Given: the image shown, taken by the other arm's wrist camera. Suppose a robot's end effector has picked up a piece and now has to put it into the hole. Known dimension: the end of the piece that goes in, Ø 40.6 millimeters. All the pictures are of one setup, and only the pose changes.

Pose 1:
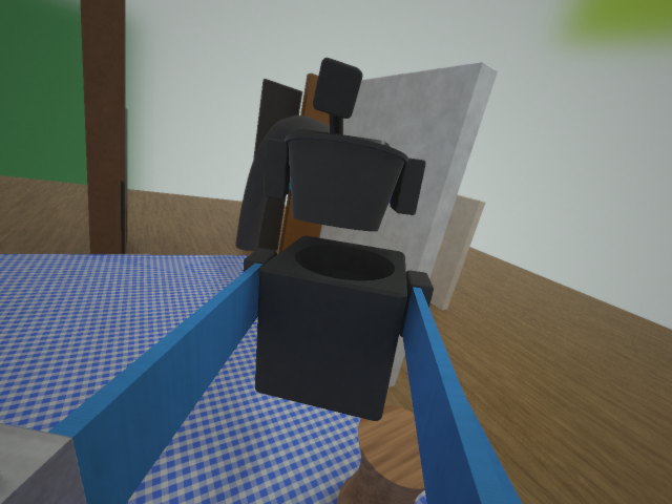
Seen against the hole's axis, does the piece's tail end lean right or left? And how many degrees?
Right, 2 deg
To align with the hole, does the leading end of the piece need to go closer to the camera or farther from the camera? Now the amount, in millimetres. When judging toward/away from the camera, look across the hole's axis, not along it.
Closer, 11.6 mm
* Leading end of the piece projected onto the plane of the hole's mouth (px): [332, 250]

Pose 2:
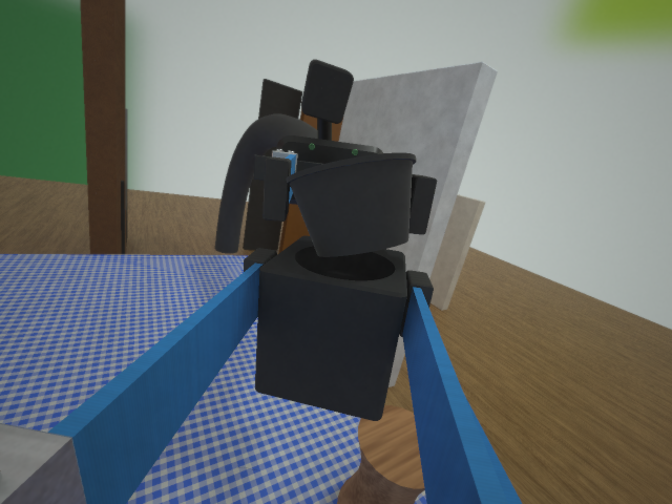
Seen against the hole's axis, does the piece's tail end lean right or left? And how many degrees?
Left, 17 deg
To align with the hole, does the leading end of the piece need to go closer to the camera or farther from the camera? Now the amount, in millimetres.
Closer, 0.7 mm
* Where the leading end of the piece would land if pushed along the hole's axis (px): [360, 262]

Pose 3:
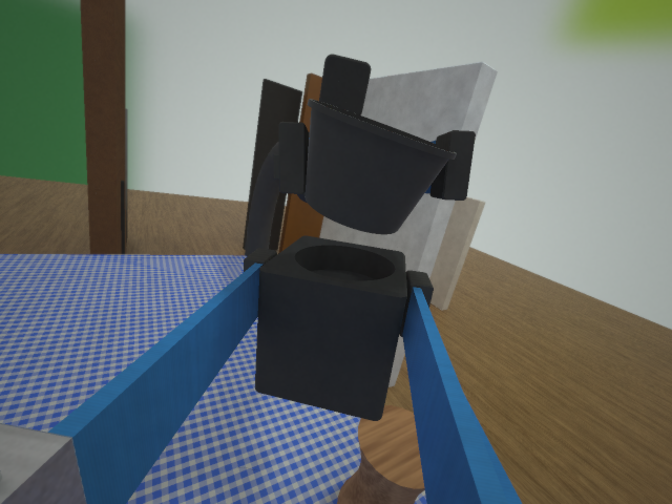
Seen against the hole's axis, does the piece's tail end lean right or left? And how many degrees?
Right, 12 deg
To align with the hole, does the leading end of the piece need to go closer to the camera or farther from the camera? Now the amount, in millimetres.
Farther, 4.9 mm
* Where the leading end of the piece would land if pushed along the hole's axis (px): [345, 264]

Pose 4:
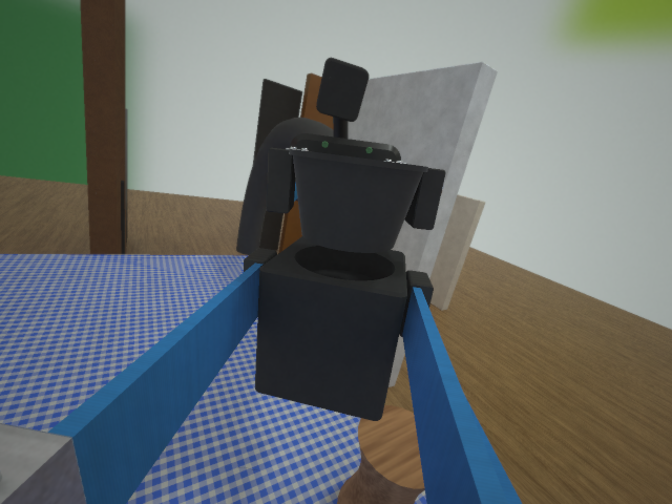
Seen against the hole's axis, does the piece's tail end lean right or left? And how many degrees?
0 deg
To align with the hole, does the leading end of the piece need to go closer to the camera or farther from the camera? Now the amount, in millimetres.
0.0 mm
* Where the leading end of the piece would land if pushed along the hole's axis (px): [345, 260]
